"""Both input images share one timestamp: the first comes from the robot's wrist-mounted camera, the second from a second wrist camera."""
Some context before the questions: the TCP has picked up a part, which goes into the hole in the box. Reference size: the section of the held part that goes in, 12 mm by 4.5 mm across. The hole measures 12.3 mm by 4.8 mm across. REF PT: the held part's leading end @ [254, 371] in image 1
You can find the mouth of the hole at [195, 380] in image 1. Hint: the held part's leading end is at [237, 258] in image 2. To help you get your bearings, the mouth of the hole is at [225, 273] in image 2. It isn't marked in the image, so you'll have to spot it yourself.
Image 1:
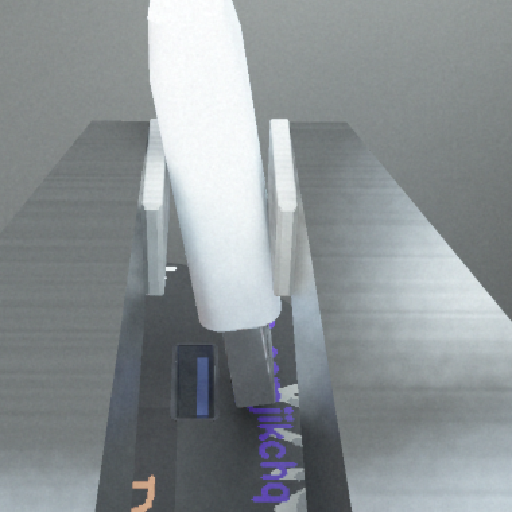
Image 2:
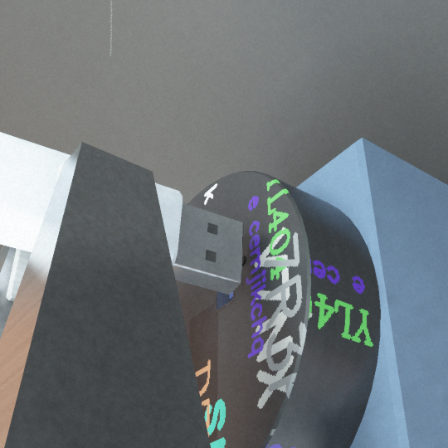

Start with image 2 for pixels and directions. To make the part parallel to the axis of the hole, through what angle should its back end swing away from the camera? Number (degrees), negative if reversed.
-9
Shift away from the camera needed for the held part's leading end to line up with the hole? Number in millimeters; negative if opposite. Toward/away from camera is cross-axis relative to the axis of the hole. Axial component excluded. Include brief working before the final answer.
Image 2: tip at [237, 258], hole at [225, 273]
Image 1: tip at [254, 371], hole at [195, 380]
Let g be the gap along the axis, d the offset away from image 2's camera, and s the offset downward in image 2
s ≈ -3.2 mm
In image 2 it looks -1.0 mm out along the axis: 0.87 g + 0.5 d + 0.01 s = -1.0
In image 1 it looks 7.0 mm across the axis (right is positive): -0.8 d - 0.6 s = 7.0
Solving: g = 2.5 mm, d = -6.4 mm
Answer: +6.4
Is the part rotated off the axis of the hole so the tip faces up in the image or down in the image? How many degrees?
3° up
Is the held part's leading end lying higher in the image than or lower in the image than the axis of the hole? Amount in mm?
3.2 mm higher
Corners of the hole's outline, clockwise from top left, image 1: [176, 345], [214, 345], [215, 418], [173, 418]
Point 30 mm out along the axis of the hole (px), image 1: [194, 169]
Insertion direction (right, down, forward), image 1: [-0.01, 0.85, 0.52]
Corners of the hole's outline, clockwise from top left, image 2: [217, 250], [232, 238], [233, 299], [216, 310]
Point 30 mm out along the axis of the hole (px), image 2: [64, 217]
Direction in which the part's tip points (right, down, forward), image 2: [0.88, 0.29, 0.38]
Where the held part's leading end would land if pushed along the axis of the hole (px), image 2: [249, 262]
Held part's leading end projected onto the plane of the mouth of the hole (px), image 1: [254, 387]
